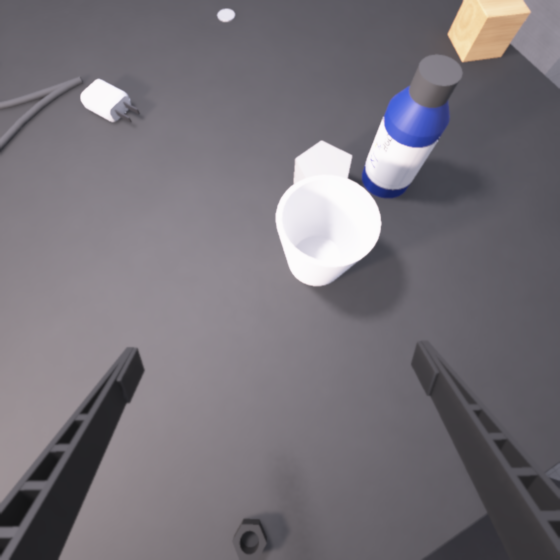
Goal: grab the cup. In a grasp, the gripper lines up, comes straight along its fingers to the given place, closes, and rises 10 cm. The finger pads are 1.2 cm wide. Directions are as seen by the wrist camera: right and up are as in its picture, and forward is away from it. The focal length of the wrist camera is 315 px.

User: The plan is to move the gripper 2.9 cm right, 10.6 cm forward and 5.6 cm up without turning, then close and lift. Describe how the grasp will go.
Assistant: It's held firmly, and lifts cleanly.
